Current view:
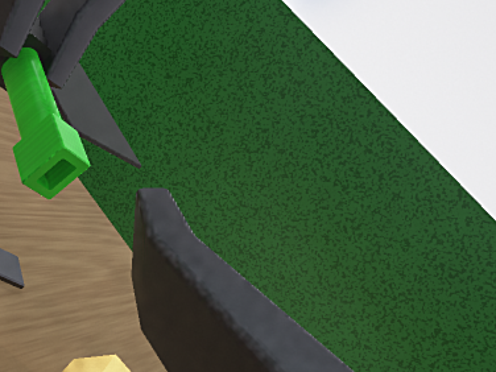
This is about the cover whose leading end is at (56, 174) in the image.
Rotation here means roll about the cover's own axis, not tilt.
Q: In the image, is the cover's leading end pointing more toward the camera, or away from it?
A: toward

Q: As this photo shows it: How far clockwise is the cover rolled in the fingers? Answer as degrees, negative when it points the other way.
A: 4.1

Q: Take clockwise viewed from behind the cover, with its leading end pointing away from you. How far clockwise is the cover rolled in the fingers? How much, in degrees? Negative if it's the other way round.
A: -4.1
